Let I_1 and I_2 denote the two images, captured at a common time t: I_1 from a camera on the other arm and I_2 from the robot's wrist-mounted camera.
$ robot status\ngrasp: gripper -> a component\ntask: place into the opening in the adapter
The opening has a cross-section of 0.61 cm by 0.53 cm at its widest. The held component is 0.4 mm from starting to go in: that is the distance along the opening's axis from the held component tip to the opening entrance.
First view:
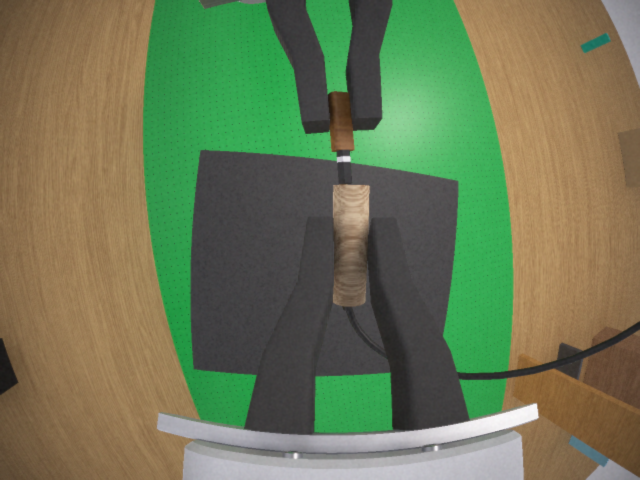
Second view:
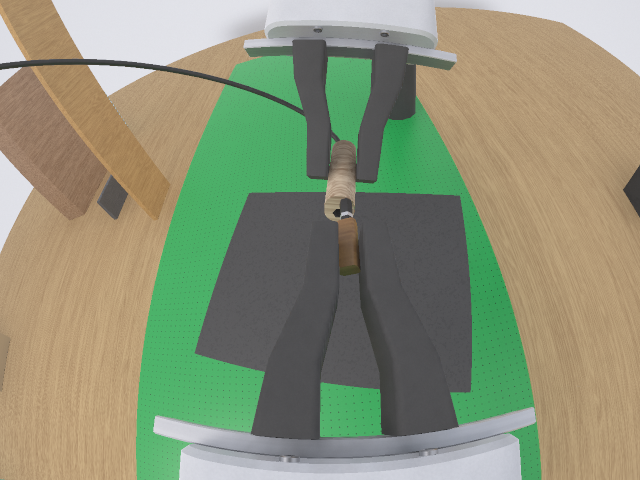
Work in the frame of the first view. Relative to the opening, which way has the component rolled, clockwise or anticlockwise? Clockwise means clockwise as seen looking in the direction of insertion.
anticlockwise
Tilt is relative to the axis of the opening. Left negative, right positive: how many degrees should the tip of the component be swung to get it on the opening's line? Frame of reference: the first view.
-5°
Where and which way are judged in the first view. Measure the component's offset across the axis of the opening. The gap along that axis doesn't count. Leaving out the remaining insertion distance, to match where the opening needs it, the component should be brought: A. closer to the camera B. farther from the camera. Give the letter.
B
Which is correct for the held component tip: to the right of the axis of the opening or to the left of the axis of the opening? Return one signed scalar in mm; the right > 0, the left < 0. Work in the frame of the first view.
-1.8
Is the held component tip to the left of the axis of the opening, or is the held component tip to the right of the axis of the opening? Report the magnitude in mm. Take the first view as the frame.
1.8 mm left
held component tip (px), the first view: (345, 183)
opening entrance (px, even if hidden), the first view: (350, 185)
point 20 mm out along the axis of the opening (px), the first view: (350, 137)
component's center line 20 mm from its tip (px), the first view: (341, 132)
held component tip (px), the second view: (345, 202)
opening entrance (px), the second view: (339, 213)
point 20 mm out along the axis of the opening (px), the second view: (336, 246)
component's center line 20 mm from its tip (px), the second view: (347, 236)
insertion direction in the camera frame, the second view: [0.09, -0.77, 0.63]
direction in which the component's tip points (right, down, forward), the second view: [0.01, -0.79, 0.61]
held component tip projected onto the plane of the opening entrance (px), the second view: (345, 201)
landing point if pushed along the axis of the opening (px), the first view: (345, 184)
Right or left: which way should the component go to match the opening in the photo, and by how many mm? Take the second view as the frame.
Left, 2.5 mm
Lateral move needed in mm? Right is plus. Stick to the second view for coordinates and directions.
-2.5 mm
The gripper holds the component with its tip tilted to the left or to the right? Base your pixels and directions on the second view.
The tip is tilted to the left.
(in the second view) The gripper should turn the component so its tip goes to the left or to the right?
So the tip goes to the right.
